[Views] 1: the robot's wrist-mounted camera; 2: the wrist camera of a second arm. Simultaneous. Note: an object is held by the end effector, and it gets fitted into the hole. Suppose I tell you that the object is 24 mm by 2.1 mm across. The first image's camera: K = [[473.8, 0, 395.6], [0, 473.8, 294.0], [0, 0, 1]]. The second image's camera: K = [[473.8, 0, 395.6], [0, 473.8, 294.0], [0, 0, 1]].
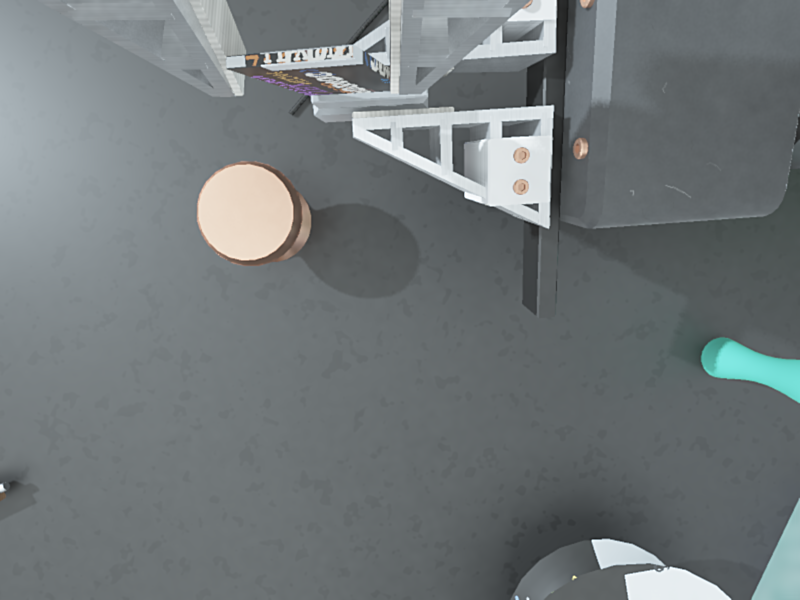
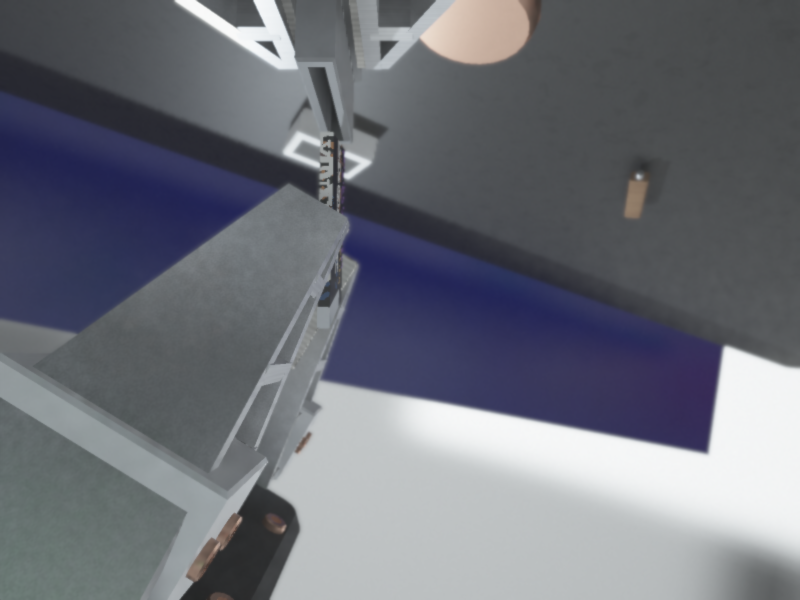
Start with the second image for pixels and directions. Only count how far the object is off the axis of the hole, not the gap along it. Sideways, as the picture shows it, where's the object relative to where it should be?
Too far right
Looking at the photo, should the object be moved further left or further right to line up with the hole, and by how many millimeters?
Further left, 1 mm
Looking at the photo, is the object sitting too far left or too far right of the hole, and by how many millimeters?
Too far right, 1 mm
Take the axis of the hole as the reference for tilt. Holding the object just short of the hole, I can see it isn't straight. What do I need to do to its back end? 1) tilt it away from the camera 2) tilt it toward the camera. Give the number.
2
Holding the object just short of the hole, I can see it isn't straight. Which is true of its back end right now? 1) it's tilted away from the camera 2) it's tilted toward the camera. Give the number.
1
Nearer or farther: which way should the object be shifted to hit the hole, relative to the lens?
Nearer
